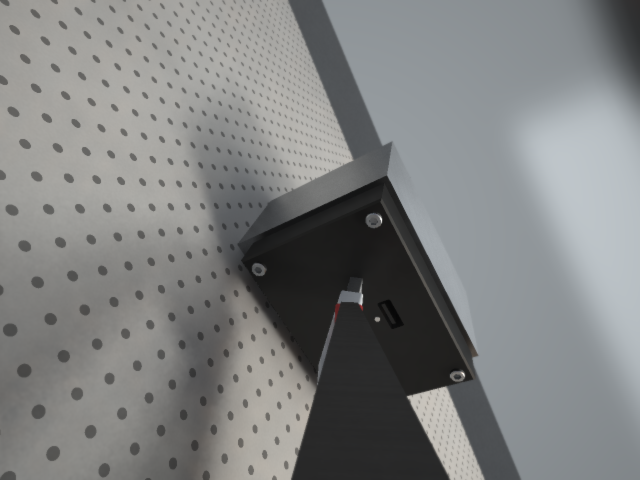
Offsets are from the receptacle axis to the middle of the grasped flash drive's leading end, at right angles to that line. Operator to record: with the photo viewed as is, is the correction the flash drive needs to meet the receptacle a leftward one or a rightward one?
Rightward
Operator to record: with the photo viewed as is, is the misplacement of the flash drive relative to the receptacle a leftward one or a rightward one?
Leftward
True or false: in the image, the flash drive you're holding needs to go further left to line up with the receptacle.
False
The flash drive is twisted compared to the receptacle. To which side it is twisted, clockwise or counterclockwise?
Clockwise
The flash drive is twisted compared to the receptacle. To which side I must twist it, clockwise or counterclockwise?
Counterclockwise
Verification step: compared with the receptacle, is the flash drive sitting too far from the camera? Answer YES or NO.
NO
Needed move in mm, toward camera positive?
-8.1 mm
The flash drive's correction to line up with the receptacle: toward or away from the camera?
Away
